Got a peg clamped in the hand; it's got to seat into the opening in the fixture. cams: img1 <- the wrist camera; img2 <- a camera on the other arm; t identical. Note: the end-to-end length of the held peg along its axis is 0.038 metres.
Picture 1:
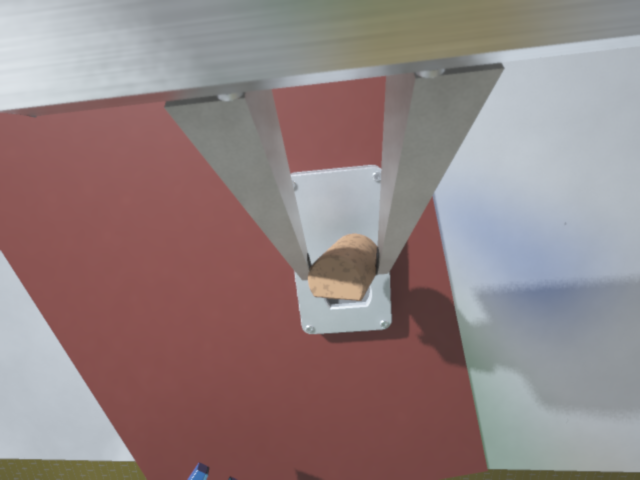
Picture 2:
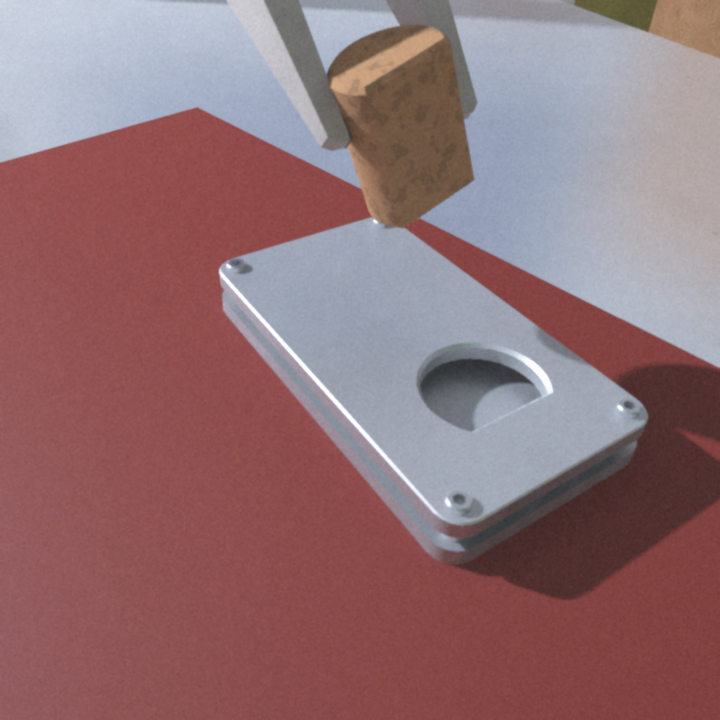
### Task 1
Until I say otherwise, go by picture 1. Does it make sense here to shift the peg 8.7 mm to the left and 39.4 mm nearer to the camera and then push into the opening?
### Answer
Not yet. That move goes the wrong way. Tilt the peg's back end 19° to the right and 4° further from the camera, pivoting on its leading end. Shift the peg 8.7 mm to the left and 39.4 mm further from the camera. Then guide it straight in.
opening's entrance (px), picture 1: [347, 294]
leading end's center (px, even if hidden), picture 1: [356, 257]
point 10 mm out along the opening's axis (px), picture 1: [348, 301]
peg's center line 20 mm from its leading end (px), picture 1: [346, 270]
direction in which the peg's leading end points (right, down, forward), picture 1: [0.36, -0.28, 0.89]
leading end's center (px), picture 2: [421, 195]
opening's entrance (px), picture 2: [484, 385]
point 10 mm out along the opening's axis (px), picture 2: [490, 354]
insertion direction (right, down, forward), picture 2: [-0.04, 0.76, 0.65]
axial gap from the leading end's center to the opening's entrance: 32.2 mm
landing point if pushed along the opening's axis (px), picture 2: [410, 297]
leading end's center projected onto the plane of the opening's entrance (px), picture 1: [353, 239]
